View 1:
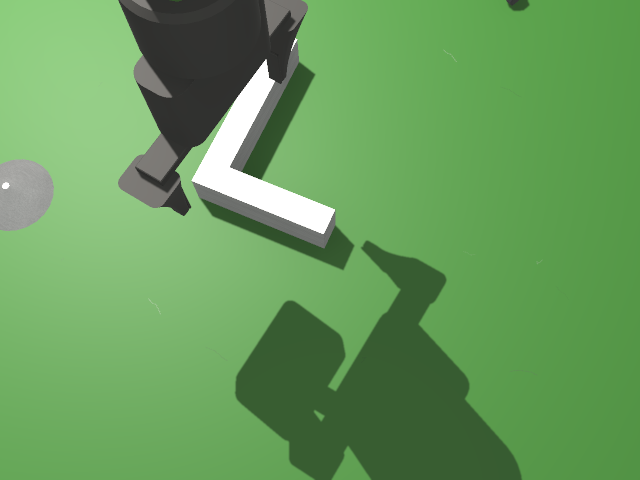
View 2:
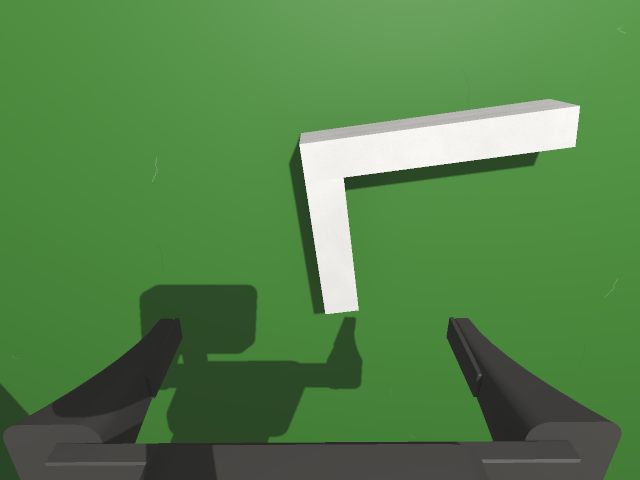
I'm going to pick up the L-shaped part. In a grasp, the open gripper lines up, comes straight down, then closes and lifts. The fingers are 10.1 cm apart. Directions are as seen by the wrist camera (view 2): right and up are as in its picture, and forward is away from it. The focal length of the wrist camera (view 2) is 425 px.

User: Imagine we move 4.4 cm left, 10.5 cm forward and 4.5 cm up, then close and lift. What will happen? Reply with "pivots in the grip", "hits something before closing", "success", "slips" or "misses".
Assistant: hits something before closing

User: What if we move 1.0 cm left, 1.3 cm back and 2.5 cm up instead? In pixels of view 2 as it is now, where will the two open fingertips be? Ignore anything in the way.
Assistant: (139, 262) and (429, 262)

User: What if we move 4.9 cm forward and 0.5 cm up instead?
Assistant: (213, 296) and (417, 295)
